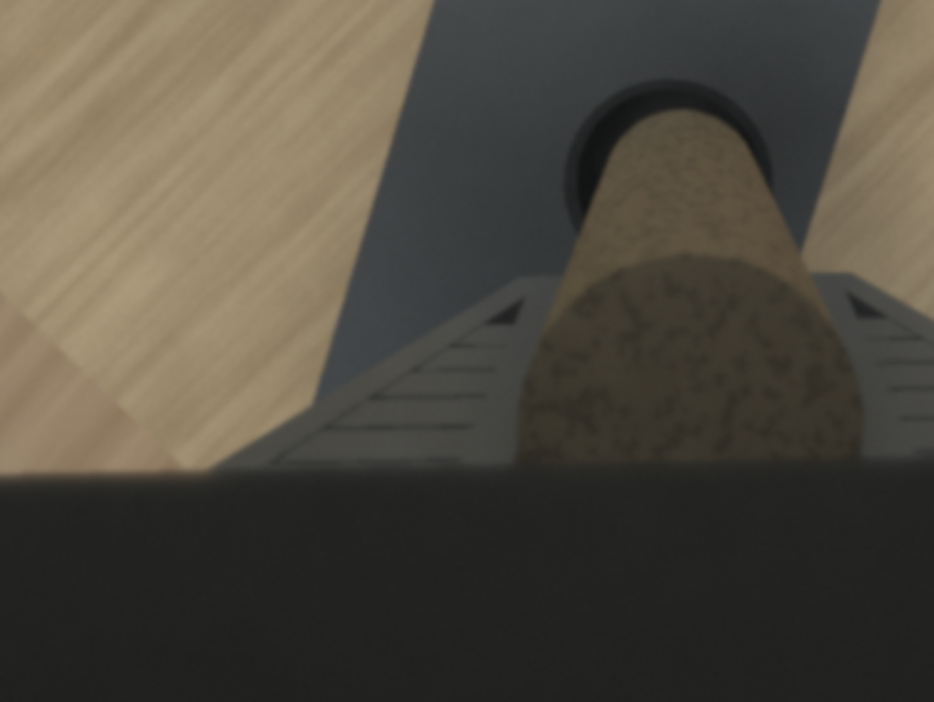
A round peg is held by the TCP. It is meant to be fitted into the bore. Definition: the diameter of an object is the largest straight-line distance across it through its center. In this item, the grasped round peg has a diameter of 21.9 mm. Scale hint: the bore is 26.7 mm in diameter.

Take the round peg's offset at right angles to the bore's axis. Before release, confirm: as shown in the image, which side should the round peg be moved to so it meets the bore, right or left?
Left
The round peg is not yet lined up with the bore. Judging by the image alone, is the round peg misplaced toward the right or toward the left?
Toward the right
